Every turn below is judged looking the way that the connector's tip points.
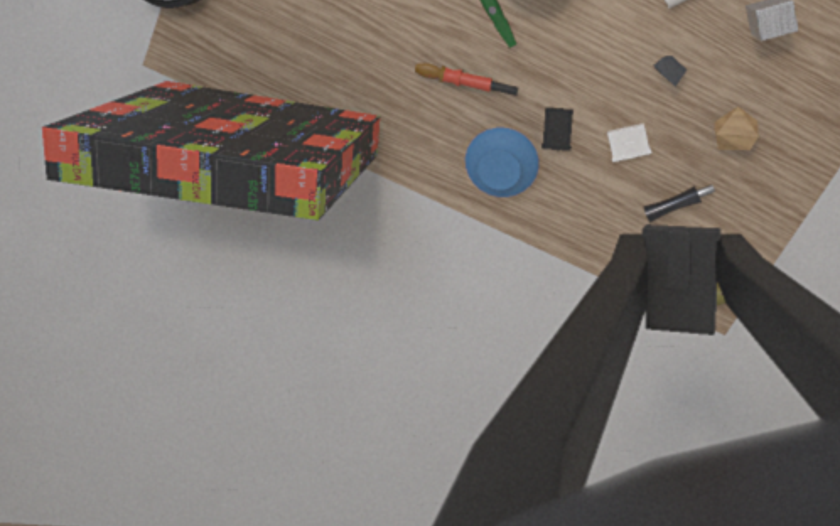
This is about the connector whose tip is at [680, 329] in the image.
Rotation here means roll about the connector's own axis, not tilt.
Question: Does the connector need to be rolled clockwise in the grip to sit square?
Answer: no
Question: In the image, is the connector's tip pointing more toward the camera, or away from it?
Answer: away
